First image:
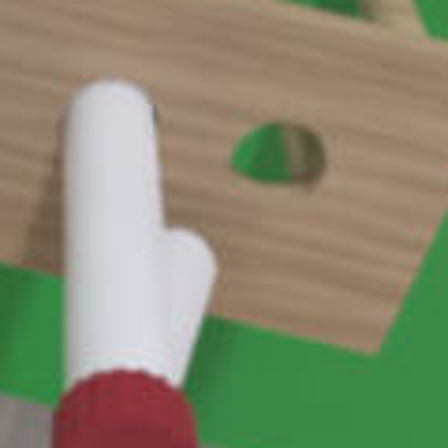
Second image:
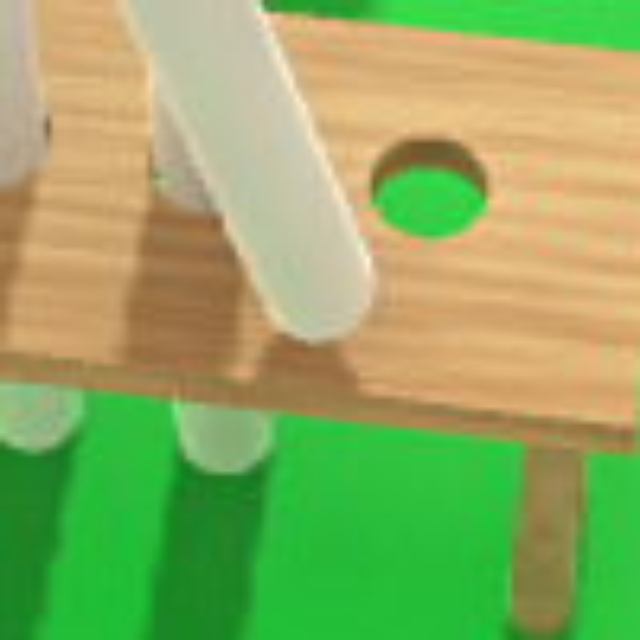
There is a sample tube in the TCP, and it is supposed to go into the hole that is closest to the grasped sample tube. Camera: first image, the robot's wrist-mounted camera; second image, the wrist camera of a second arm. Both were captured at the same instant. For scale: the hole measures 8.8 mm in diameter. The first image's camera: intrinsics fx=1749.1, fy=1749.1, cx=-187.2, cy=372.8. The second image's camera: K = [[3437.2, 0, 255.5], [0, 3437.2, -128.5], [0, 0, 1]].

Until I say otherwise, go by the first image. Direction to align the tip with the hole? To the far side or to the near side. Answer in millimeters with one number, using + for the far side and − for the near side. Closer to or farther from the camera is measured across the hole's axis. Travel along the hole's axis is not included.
-7
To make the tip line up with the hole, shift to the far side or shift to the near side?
near side
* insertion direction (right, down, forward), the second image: [0.02, 0.59, 0.81]
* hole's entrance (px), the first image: x=278, y=164
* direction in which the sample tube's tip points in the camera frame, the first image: [0.33, -0.51, 0.79]
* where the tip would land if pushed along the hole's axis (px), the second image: x=323, y=313
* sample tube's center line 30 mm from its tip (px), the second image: x=218, y=66
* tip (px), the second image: x=322, y=296
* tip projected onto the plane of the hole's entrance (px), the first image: x=173, y=249
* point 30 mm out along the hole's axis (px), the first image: x=315, y=339
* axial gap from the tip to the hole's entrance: 2 mm
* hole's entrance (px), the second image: x=429, y=187
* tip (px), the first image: x=174, y=262
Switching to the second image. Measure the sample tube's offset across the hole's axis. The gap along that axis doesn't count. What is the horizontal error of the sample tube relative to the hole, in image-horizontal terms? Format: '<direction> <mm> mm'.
left 8 mm
